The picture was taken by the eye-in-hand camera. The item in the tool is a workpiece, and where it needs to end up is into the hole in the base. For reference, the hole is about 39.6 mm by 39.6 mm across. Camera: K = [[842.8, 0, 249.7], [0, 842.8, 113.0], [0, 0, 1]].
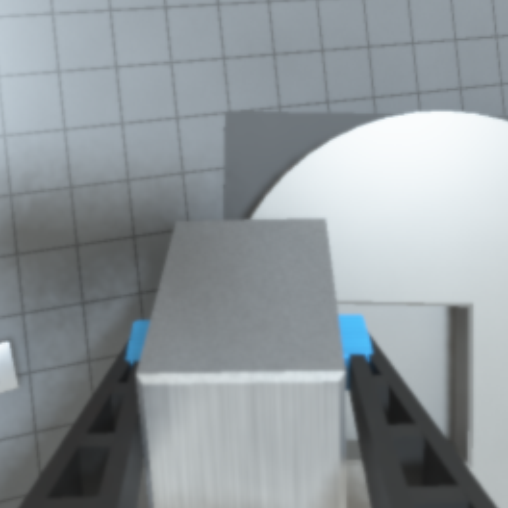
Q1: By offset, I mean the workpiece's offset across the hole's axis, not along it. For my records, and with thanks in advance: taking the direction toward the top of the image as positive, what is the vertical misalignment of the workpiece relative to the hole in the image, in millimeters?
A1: +26.4 mm
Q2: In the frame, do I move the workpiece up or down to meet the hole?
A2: down
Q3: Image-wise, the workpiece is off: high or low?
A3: High
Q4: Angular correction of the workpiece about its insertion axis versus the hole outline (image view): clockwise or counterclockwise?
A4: clockwise
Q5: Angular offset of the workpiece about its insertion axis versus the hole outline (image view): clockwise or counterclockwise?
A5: counterclockwise
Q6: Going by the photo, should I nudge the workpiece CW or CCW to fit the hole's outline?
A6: Nudge it 2.7° CW.
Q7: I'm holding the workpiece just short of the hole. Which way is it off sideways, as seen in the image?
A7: Left.
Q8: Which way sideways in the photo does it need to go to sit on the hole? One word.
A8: right
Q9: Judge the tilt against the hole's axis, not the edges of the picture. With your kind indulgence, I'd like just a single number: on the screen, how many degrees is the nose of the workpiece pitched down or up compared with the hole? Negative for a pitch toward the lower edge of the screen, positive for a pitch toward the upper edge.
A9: +20.6°
